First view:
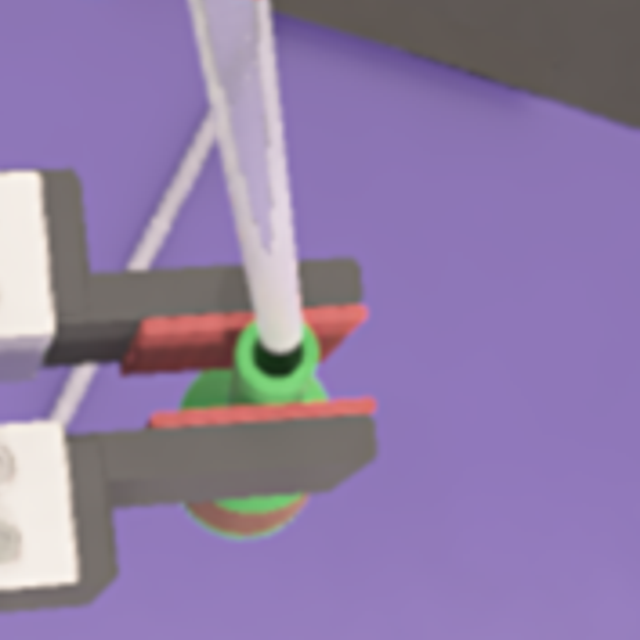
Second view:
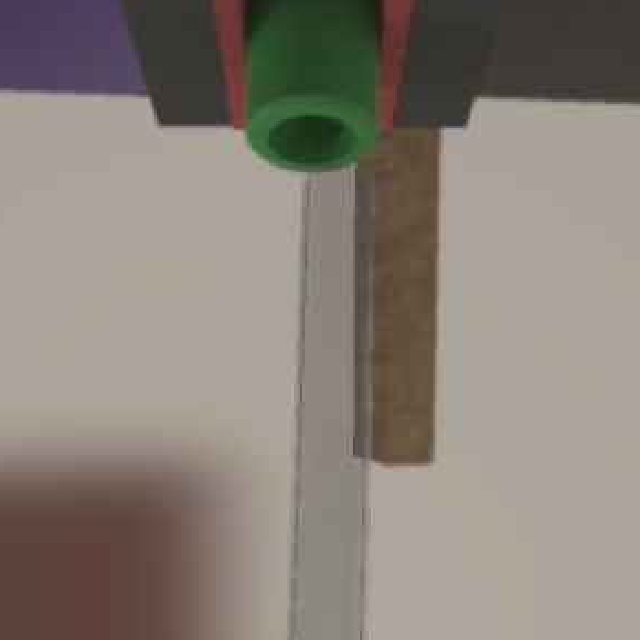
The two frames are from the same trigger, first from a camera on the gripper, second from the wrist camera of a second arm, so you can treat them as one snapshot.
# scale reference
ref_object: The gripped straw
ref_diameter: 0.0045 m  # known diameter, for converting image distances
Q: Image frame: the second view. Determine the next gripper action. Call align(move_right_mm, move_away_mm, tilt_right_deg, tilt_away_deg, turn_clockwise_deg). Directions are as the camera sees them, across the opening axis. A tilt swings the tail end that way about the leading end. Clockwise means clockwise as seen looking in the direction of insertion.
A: align(-1.7, -0.3, 1, 6, 0)
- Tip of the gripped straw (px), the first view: (280,329)
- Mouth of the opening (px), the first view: (277,352)
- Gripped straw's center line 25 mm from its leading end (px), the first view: (271,269)
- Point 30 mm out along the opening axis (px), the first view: (301,273)
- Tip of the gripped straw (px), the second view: (338,185)
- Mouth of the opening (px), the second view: (311,140)
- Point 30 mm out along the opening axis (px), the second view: (306,611)
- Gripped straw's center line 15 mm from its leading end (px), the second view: (332,405)
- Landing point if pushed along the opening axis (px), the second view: (338,143)
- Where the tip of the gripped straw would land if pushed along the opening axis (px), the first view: (278,336)
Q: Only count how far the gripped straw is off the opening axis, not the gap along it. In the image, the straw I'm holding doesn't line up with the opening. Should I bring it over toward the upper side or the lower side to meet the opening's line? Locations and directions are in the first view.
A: lower
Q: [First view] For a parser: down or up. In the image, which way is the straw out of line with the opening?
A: up
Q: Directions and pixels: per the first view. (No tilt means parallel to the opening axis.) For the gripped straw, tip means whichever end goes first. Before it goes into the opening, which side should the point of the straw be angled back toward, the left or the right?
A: It should be angled back toward the left.
